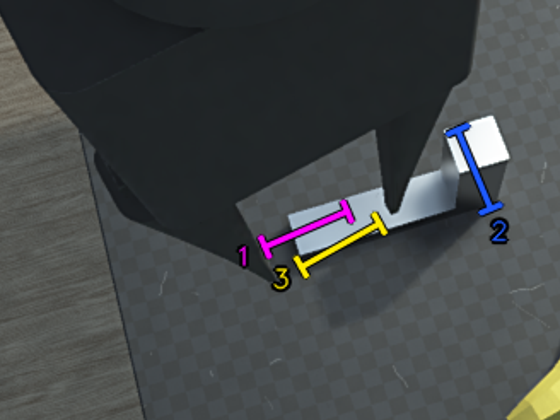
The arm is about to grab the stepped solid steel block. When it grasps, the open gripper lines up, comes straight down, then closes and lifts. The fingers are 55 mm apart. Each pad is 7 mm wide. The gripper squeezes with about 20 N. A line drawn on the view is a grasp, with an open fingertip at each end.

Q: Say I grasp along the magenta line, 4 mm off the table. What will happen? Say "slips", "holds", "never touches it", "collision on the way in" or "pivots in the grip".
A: collision on the way in
